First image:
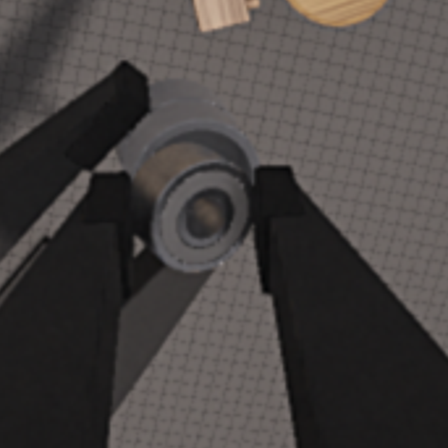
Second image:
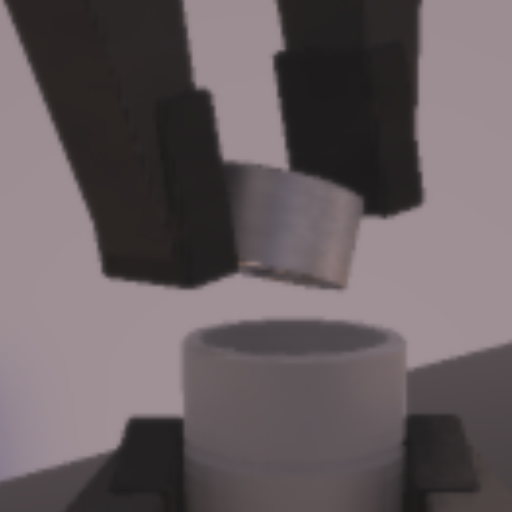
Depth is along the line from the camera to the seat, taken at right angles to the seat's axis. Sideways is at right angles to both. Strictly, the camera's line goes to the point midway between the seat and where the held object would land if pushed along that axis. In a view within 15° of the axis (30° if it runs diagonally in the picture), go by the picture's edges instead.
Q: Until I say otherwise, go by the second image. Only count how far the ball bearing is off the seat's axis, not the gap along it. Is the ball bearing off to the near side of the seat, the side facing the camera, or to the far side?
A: near
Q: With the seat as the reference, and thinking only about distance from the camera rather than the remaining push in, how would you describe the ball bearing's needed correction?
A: Further from the camera
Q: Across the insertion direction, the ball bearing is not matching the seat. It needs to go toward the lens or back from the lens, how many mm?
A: Back from the lens, 2.4 mm.
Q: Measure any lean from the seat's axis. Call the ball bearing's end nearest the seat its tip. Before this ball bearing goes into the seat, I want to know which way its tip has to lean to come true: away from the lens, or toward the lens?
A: Away from the lens
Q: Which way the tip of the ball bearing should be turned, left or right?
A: It should be turned to the right.
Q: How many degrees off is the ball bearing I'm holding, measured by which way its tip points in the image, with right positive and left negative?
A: -12°
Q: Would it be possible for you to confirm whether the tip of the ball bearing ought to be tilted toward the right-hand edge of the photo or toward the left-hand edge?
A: It ought to be tilted toward the right-hand edge.
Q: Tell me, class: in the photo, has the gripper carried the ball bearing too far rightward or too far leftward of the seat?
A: It has carried it too far leftward.
